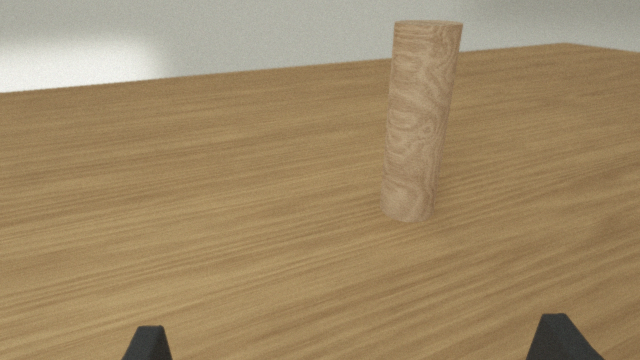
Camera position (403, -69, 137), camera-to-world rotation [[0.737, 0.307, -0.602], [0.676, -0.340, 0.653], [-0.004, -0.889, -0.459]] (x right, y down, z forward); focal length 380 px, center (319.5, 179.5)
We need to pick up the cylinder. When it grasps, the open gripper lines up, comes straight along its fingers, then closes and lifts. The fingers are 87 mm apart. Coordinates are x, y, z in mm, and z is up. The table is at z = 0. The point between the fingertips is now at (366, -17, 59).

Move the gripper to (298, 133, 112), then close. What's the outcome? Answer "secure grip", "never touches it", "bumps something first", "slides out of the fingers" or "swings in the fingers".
secure grip
